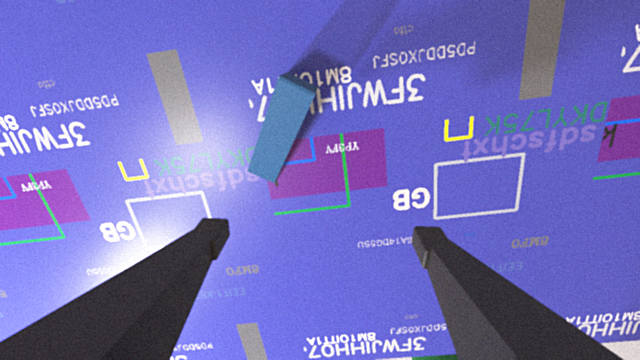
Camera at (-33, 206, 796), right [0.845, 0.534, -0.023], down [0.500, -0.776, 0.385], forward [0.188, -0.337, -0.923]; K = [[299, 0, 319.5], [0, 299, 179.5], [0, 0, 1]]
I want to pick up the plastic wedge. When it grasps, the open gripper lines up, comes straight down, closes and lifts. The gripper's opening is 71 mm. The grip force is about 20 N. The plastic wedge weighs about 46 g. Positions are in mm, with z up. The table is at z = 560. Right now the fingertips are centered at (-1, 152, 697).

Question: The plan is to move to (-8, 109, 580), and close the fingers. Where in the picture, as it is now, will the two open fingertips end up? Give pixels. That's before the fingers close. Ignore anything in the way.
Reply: (242, 184) and (332, 187)

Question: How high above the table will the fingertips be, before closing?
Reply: 20 mm

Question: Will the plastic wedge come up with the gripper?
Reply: No.

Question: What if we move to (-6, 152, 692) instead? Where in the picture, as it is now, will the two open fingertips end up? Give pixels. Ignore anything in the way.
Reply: (221, 215) and (398, 221)

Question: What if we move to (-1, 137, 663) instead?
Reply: (237, 213) and (376, 218)

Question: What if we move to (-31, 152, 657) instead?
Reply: (200, 156) and (343, 162)

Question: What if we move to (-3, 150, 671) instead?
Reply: (241, 200) and (392, 205)
